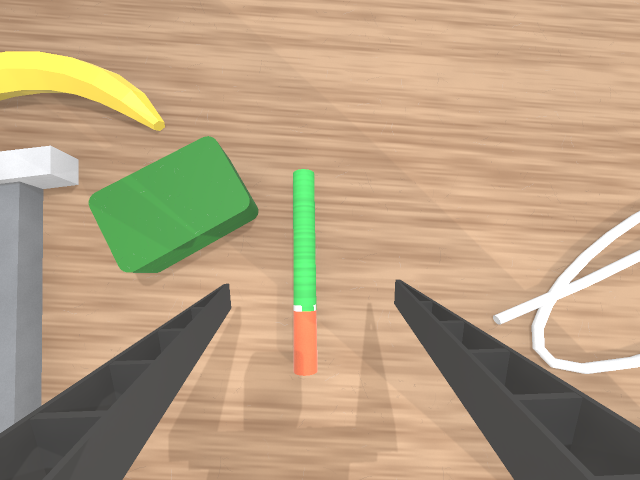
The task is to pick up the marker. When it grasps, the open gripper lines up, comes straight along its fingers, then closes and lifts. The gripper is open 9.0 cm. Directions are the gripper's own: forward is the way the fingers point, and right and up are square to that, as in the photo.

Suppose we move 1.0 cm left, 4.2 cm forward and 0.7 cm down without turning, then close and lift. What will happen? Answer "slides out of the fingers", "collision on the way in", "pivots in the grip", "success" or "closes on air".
success
